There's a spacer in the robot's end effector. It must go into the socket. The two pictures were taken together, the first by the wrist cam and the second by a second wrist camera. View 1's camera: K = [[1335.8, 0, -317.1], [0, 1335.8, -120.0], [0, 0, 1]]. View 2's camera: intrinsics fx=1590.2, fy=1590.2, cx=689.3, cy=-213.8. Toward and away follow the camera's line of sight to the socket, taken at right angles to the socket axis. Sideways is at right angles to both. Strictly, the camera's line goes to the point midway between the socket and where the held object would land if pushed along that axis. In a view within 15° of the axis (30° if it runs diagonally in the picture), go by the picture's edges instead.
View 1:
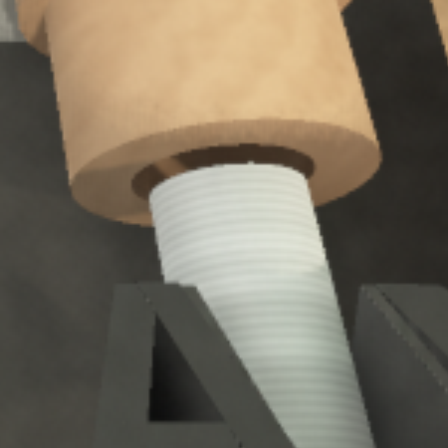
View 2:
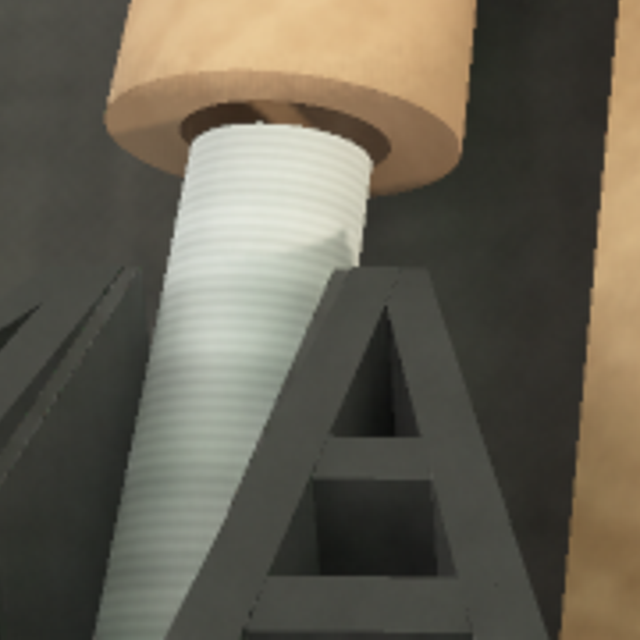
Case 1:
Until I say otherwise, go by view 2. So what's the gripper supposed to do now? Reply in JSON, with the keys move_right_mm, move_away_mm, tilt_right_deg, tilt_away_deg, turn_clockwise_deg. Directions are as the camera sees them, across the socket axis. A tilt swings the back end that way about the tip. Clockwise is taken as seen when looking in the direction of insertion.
{"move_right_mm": 0.1, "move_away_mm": 0.3, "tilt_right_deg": 0, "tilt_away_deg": 0, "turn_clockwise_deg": 0}
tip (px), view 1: (226, 191)
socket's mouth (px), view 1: (221, 177)
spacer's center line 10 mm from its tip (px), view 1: (259, 338)
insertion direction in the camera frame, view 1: [0.01, -0.83, 0.55]
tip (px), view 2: (282, 157)
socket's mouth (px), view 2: (286, 140)
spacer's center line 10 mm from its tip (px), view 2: (253, 331)
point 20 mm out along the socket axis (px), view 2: (226, 507)
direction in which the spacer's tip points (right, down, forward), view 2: [0.01, -0.83, 0.56]
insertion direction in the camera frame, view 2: [0.01, -0.83, 0.55]
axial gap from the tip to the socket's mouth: 1.2 mm
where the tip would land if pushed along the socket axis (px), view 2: (285, 138)
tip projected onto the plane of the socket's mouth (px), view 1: (223, 176)
